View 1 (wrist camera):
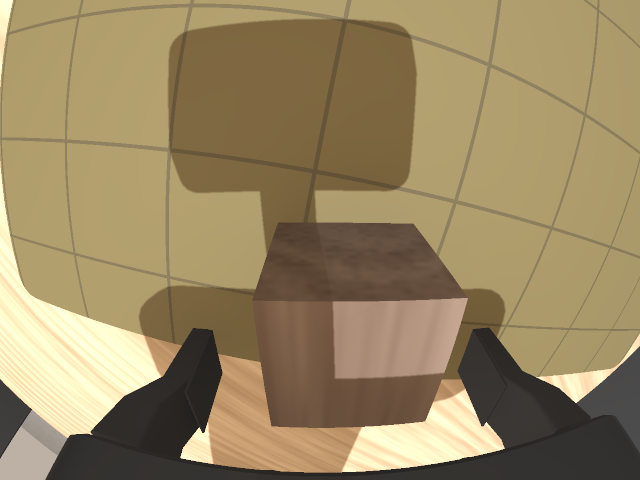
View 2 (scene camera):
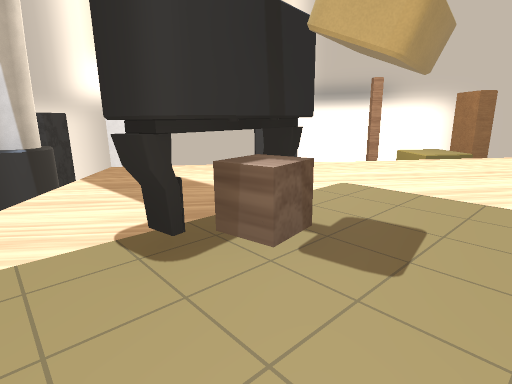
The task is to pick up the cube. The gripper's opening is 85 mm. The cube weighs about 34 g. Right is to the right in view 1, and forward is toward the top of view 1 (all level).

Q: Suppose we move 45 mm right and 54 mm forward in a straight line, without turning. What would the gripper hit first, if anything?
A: The cube
